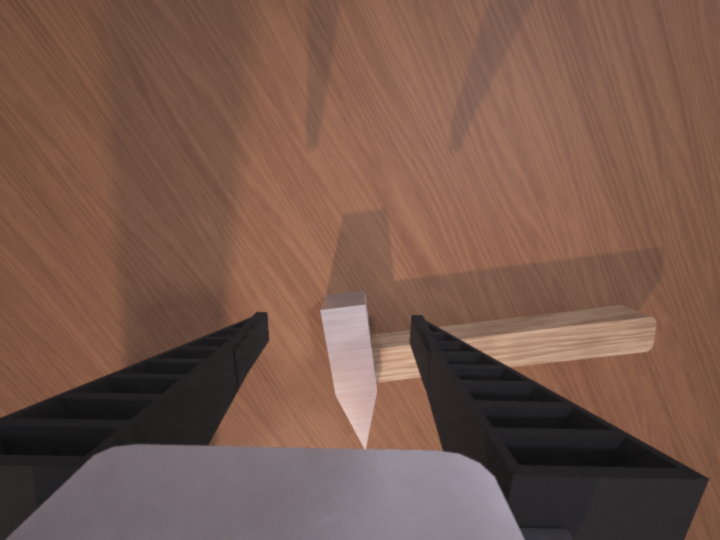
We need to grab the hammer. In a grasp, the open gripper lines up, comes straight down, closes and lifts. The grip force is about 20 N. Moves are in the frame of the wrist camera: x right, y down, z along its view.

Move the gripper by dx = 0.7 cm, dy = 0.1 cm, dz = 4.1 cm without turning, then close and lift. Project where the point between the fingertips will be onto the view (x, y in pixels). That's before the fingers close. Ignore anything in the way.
(355, 316)

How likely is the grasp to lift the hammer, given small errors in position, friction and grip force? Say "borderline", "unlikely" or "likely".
likely

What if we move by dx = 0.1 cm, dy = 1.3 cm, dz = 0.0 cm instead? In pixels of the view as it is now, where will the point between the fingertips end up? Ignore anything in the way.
(342, 352)
